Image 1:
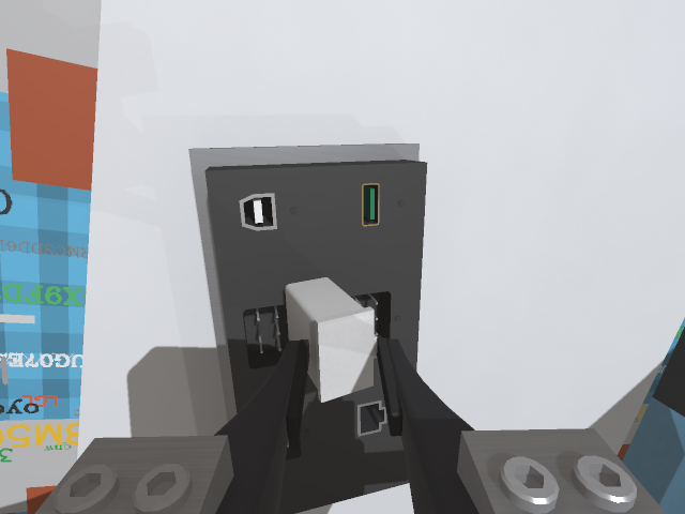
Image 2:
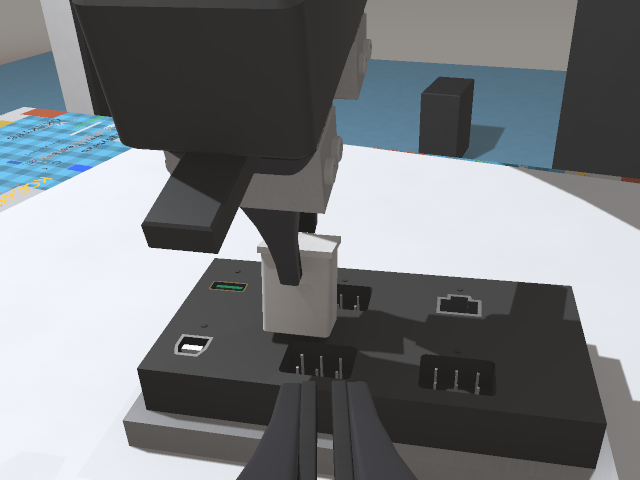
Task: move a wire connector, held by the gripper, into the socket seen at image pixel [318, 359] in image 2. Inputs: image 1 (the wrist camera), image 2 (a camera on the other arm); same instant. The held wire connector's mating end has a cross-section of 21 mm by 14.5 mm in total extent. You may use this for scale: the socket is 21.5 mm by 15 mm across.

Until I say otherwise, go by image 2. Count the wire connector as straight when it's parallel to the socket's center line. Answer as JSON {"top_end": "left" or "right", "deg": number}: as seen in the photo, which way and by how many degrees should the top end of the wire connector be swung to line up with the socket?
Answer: {"top_end": "left", "deg": 3}
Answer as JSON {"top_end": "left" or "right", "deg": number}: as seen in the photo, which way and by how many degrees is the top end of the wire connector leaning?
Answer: {"top_end": "right", "deg": 3}
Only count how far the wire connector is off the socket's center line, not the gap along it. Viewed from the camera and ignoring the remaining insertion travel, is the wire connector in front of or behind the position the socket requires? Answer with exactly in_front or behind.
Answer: behind
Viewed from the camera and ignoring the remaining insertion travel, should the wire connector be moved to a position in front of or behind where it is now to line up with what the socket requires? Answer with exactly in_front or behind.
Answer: in_front
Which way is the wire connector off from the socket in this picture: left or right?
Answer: left
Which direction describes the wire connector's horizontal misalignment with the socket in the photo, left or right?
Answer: Left
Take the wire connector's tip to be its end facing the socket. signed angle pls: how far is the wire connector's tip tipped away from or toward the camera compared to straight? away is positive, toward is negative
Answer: -9°
